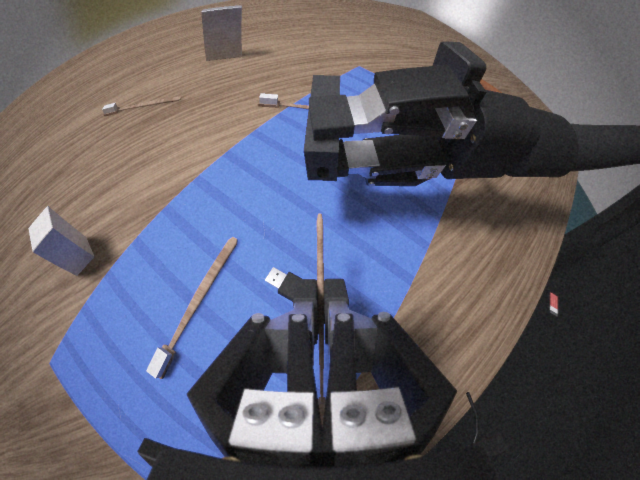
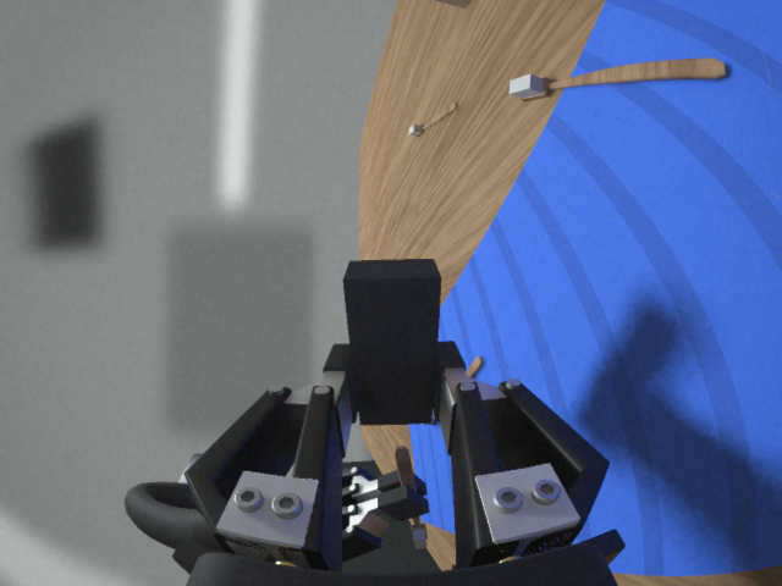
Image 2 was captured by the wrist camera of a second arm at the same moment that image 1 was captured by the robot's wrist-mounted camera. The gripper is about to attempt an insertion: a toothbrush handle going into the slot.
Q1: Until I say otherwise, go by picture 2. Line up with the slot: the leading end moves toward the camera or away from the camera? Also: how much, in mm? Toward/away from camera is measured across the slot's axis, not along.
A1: 0.1 mm away

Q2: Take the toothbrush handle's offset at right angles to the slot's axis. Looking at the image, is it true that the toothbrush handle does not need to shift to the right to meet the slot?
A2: No

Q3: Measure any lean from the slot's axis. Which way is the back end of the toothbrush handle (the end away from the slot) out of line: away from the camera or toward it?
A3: Toward it

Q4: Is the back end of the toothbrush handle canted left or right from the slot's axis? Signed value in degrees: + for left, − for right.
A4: -7
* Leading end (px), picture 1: (319, 214)
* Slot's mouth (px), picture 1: (322, 172)
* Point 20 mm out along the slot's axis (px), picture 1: (320, 203)
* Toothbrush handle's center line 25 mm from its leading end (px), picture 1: (320, 262)
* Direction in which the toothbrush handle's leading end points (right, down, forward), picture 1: [-0.01, -0.99, 0.16]
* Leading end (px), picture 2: (400, 447)
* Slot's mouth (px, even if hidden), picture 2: (407, 410)
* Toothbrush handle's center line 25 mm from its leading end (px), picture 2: (405, 473)
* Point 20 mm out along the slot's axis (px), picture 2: (407, 437)
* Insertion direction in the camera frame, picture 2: [-0.03, -0.91, -0.42]
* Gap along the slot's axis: 28.4 mm
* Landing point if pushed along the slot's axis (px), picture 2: (399, 411)
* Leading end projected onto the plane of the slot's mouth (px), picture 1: (322, 169)

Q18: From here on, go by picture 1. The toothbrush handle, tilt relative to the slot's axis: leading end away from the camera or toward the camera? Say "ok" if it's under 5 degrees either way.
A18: Toward
